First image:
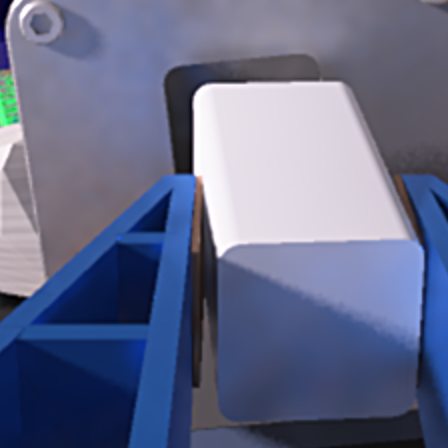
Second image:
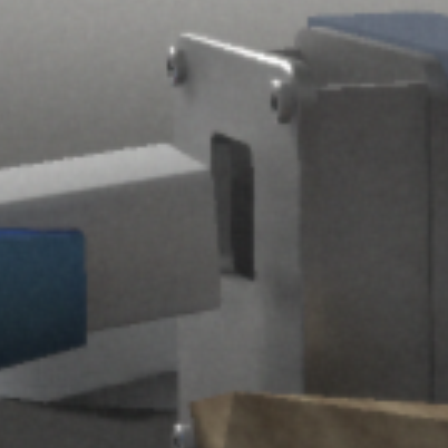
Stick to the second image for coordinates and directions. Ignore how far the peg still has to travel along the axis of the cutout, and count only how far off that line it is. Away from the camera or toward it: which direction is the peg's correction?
Away from the camera.
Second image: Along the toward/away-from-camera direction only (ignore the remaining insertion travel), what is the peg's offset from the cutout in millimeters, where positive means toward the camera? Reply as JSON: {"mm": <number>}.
{"mm": 3.1}
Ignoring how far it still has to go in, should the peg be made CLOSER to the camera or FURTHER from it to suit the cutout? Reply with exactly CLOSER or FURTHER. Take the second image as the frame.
FURTHER
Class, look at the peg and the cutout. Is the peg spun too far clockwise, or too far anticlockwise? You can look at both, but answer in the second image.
clockwise
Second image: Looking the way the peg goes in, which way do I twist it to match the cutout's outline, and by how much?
Counterclockwise, 6.0°
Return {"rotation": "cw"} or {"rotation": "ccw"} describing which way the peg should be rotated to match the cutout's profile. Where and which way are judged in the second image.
{"rotation": "ccw"}
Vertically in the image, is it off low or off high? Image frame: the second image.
Low
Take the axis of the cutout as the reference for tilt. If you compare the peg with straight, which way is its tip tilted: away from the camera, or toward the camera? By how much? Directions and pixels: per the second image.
Away from the camera, 3.1 degrees
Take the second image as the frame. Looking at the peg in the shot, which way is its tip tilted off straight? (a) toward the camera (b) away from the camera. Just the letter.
b
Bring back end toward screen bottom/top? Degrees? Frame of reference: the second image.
Toward screen top, 5.8°
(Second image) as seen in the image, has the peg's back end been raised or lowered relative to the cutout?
it's been lowered.
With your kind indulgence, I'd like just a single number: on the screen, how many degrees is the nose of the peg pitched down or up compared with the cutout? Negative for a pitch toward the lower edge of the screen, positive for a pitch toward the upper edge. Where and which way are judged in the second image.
+5.8°
